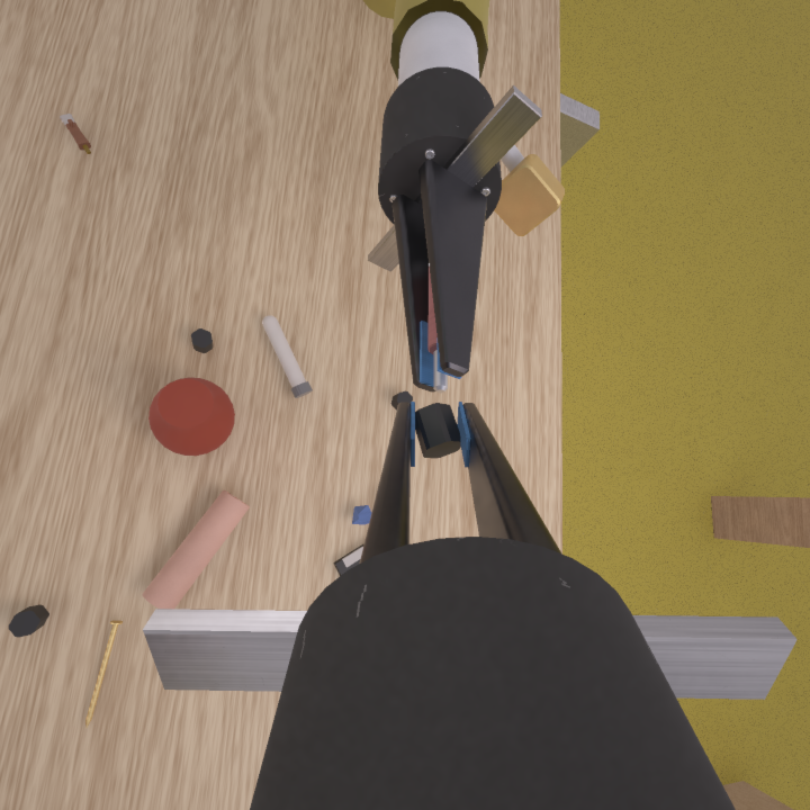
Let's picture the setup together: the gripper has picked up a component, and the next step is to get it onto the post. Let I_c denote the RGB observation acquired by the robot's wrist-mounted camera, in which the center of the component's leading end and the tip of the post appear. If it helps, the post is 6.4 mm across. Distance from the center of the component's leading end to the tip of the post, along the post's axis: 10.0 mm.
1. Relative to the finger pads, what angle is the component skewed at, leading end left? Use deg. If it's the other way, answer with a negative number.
15
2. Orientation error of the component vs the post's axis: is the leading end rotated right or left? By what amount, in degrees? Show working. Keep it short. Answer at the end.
Leading end at (431, 412)
10 mm back along its center line: (437, 432)
If it were straight, that would be at (431, 433)
The difference has a component of 6.5 px right
At about 2.29 px/mm, that's 6.5 / 2.29 = 2.8 mm
Its rear end leans asin(2.8 / 10) = 16° that way, so its leading end points left
Answer: 16 deg left
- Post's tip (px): (440, 391)
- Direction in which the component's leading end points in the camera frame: [-0.25, -0.86, 0.43]
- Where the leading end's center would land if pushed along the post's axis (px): (431, 392)
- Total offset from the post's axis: 4.4 mm
